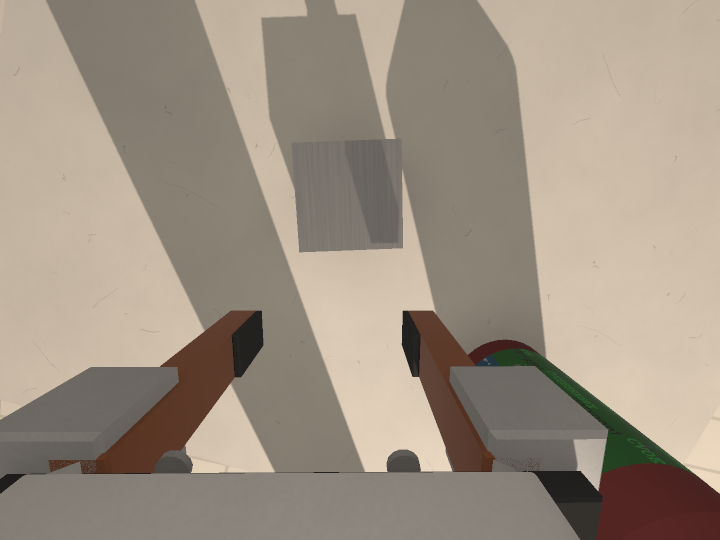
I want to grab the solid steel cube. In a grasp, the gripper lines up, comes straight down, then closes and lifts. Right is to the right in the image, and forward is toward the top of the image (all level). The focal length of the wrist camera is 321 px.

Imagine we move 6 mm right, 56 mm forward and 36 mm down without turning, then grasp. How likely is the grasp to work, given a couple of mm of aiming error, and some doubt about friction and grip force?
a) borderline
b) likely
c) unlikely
b

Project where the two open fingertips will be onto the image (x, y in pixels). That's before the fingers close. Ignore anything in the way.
(290, 195) and (406, 195)

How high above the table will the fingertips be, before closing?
41 mm

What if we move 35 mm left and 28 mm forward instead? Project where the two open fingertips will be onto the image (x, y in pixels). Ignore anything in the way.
(172, 262) and (317, 262)

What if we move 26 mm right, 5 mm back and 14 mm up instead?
(322, 354) and (475, 353)
